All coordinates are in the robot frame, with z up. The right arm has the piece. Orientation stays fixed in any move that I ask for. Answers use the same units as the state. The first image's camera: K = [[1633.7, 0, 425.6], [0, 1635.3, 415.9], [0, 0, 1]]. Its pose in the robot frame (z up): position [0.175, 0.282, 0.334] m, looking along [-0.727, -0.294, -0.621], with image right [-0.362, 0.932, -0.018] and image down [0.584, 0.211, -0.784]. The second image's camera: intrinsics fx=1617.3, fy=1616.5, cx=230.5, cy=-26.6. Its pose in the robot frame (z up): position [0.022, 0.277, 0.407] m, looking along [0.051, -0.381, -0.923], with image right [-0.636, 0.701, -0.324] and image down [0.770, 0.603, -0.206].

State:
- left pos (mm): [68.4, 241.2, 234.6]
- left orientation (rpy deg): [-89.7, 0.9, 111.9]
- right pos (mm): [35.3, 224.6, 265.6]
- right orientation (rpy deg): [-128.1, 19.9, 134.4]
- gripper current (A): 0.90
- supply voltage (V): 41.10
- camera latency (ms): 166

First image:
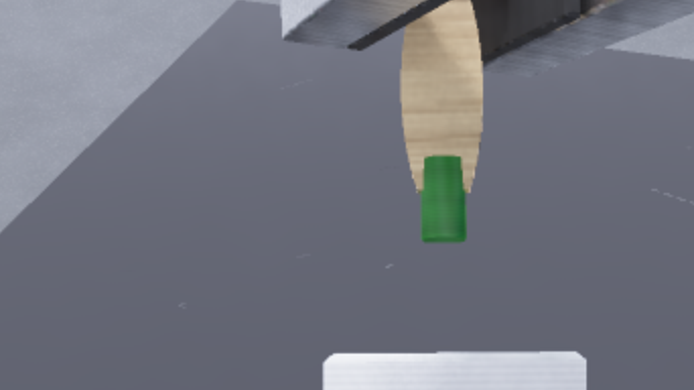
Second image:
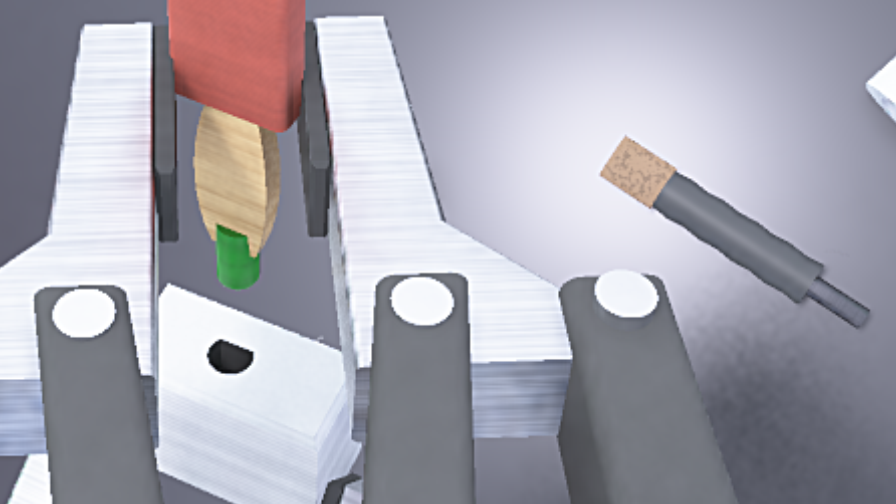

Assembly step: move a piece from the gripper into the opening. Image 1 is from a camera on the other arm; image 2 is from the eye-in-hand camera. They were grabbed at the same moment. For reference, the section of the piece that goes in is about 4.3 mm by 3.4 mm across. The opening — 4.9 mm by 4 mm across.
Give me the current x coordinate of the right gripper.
35.3 mm

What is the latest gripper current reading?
0.90 A

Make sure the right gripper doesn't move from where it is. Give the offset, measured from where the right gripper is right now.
[0.0, 0.0, 0.0]

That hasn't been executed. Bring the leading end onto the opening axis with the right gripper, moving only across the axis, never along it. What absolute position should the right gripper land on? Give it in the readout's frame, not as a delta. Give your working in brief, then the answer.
Now at [35.3, 224.6, 265.6]
Move by [1.1, 0.2, 1.0]
x: 35.3 + 1.1 = 36.4
y: 224.6 + 0.2 = 224.8
z: 265.6 + 1.0 = 266.6
=> [36.4, 224.8, 266.6]
